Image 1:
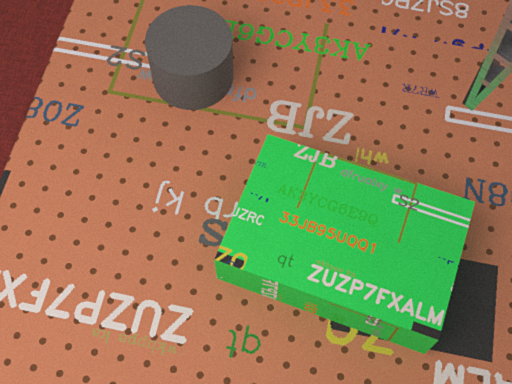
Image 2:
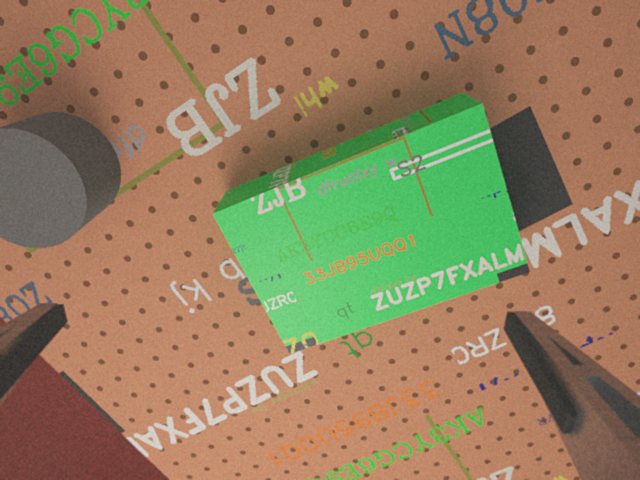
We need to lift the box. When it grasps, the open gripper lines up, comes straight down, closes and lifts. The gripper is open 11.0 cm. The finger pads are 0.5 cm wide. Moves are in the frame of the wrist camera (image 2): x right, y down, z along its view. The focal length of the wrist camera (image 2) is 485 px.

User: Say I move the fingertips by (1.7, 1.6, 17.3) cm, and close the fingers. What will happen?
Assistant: It slips out as the fingers close.
